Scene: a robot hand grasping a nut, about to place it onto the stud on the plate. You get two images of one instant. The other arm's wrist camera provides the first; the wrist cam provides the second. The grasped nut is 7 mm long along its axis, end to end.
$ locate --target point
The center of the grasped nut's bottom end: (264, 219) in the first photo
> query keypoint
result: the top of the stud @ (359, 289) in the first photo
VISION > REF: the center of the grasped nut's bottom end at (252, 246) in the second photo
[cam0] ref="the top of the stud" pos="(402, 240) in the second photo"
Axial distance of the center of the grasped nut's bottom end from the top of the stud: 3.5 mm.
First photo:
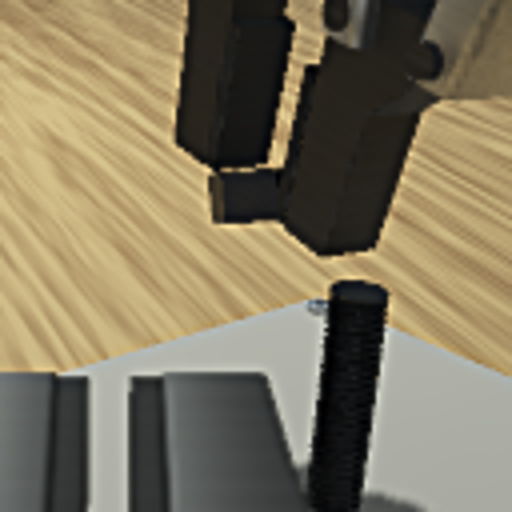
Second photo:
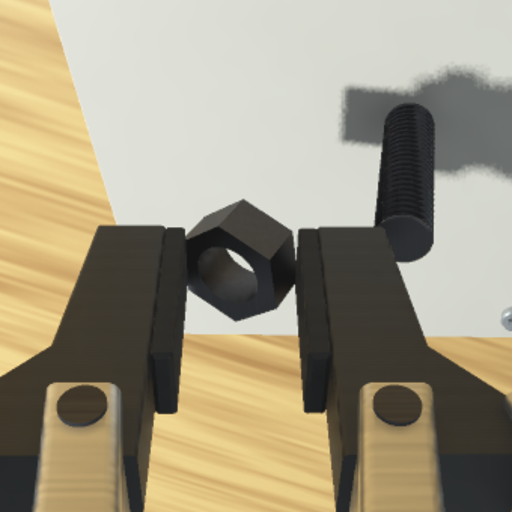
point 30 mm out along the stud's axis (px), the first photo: (385, 54)
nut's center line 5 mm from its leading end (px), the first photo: (260, 182)
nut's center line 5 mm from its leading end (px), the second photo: (234, 267)
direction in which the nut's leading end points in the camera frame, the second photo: [0.44, -0.54, 0.72]
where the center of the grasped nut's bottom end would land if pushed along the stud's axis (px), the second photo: (256, 230)
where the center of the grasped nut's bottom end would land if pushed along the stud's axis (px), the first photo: (262, 244)
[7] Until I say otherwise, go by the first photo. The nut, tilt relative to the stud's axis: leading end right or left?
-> right
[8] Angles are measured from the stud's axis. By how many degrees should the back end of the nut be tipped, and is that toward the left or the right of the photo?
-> 10.6°, toward the right.
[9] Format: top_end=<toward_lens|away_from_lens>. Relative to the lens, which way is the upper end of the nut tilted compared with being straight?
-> top_end=away_from_lens
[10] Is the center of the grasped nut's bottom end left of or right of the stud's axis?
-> left
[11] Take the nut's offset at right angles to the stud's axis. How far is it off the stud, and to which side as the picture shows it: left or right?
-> 13.3 mm to the left
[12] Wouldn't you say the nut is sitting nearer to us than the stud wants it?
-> No
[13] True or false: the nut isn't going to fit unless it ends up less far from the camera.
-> True
